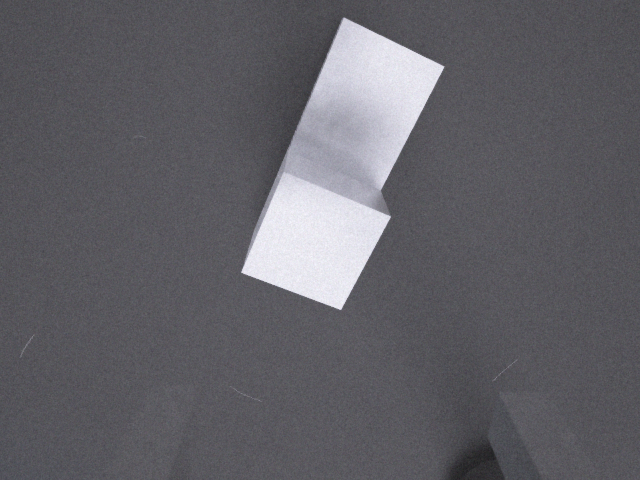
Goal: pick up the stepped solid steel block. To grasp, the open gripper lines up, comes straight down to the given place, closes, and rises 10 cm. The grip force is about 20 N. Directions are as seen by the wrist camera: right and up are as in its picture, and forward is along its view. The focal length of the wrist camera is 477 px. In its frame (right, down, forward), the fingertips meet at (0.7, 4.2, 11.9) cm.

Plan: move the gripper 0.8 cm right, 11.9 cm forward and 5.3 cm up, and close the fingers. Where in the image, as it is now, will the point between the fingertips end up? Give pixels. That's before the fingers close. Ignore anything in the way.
(349, 217)

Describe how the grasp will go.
A finger hits the stepped solid steel block on the way in.
